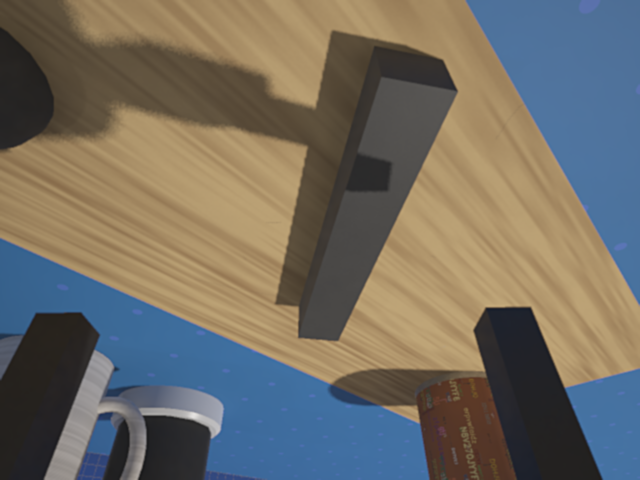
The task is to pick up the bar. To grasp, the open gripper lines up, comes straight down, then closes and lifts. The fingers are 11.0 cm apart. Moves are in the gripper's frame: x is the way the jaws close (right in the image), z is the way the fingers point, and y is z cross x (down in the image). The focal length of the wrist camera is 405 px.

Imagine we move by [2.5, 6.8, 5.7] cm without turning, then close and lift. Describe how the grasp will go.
It's held firmly, and lifts cleanly.

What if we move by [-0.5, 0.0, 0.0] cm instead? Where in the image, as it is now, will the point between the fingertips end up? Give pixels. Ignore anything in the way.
[267, 321]

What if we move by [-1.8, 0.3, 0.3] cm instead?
[223, 317]

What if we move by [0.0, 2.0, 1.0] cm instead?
[290, 326]

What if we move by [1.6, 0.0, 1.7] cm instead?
[338, 271]
